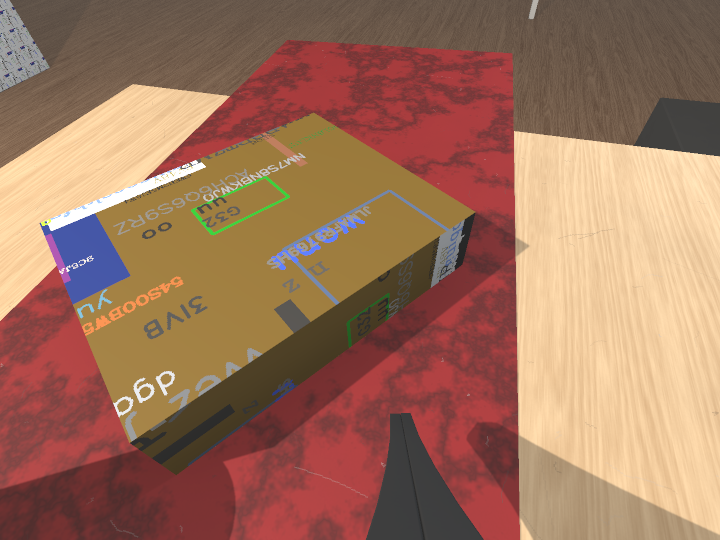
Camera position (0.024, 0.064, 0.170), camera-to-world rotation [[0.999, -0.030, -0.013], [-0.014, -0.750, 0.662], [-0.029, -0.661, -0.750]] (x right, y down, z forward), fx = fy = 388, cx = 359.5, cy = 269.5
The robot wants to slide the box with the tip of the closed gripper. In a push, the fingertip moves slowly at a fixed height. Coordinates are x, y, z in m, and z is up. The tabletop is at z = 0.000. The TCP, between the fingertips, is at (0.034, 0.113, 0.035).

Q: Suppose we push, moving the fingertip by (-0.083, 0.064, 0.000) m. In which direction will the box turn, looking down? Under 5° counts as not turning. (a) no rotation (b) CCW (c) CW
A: c

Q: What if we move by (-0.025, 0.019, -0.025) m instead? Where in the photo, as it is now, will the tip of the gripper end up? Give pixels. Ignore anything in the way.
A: (335, 401)
